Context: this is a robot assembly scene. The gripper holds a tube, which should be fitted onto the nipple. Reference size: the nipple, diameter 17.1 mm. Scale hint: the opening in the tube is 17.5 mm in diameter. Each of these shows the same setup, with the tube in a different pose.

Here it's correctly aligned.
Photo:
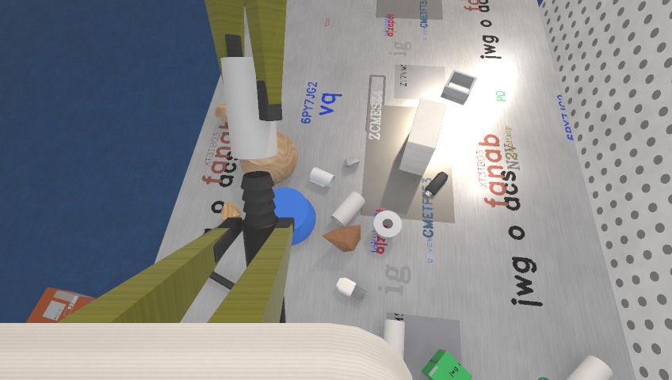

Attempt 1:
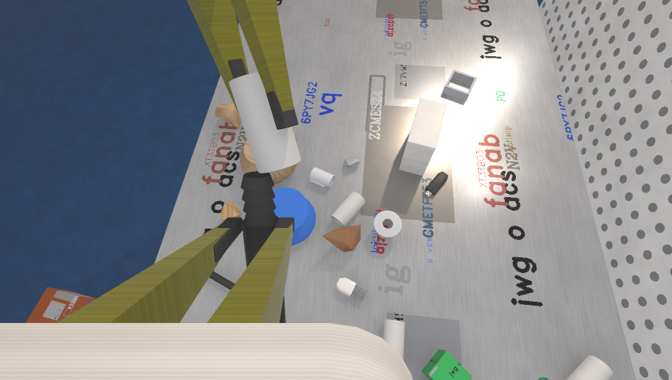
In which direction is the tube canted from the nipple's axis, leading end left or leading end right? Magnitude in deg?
Right, 13 degrees
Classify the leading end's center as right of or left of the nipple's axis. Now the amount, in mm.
Right, 12.0 mm
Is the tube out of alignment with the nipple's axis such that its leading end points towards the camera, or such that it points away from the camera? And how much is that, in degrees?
Towards, 6 degrees
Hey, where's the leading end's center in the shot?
(280, 166)

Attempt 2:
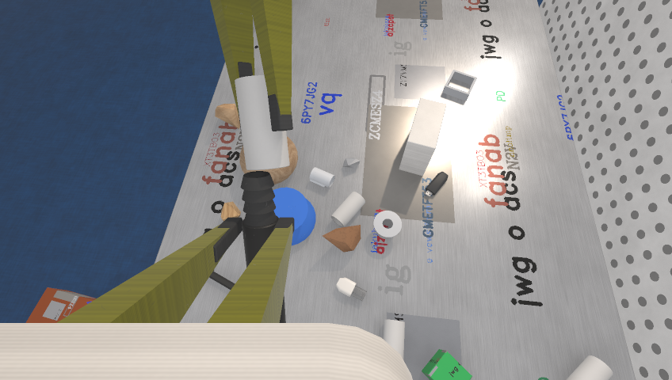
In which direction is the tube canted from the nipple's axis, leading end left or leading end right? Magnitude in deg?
Right, 2 degrees
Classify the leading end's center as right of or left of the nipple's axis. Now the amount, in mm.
Right, 6.2 mm
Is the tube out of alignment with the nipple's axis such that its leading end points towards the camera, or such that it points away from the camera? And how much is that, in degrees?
Towards, 10 degrees
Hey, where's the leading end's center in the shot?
(268, 167)

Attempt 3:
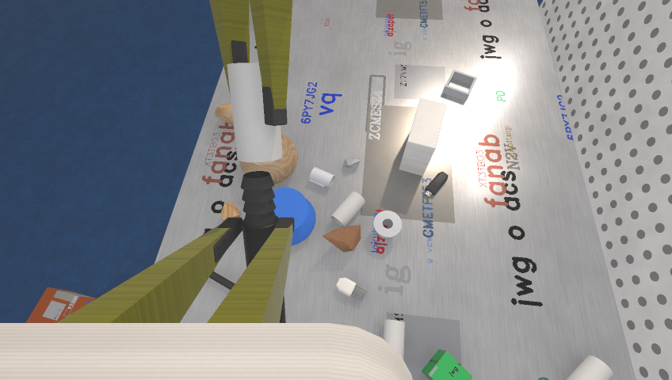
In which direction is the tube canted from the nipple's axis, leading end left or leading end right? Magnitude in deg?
0 degrees
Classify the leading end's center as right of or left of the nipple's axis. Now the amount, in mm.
Right, 2.5 mm
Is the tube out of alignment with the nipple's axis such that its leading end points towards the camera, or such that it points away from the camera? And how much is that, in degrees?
Towards, 1 degree
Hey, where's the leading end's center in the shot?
(260, 158)
